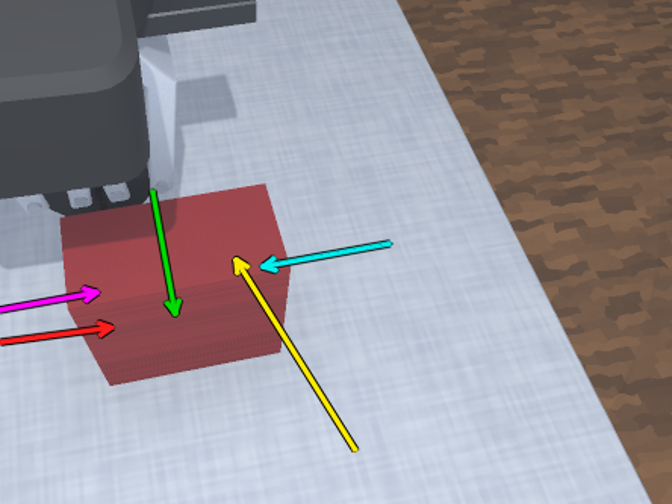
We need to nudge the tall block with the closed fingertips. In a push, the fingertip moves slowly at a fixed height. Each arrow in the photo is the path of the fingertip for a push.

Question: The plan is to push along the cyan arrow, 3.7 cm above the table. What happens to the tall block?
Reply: It slides along with almost no turn.
